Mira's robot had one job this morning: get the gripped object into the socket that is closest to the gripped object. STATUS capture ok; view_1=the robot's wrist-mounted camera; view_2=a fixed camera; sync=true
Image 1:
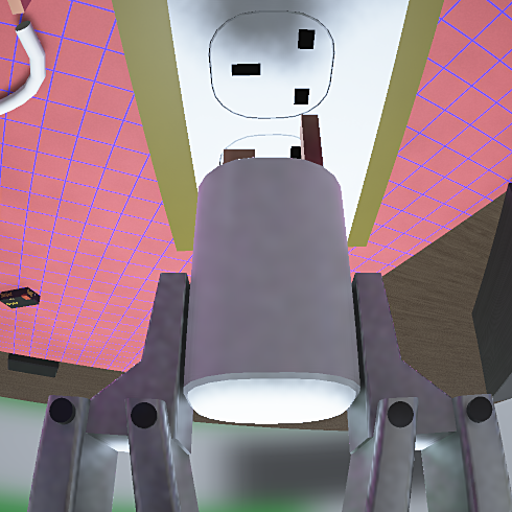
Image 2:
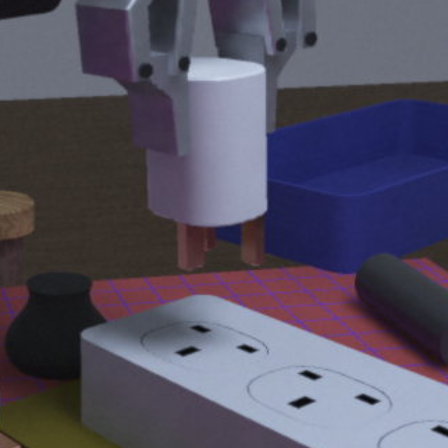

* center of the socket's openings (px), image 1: [271, 69]
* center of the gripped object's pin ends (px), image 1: [268, 152]
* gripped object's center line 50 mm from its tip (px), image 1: [270, 334]
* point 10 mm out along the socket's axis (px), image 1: [273, 90]
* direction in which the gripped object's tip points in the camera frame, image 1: [0.00, -0.88, 0.47]
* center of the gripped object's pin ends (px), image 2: [208, 261]
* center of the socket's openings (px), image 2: [203, 345]
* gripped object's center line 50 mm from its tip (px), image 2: [205, 113]
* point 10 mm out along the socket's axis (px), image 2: [204, 317]
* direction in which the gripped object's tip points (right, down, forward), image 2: [0.05, 0.98, 0.19]
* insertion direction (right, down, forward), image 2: [0.01, 0.98, 0.18]
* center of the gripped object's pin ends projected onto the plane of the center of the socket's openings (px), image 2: [206, 350]
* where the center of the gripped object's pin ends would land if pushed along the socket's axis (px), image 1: [264, 78]

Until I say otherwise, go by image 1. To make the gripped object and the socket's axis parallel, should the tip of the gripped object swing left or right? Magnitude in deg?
left, 1.7 deg

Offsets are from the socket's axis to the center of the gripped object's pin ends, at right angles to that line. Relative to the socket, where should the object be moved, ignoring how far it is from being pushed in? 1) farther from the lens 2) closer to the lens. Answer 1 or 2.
2

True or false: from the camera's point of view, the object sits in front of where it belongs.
False

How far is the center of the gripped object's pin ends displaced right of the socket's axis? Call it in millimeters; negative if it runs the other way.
-2

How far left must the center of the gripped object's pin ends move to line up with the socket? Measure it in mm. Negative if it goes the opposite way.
-2

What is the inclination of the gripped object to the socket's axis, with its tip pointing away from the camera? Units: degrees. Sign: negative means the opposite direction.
1.2
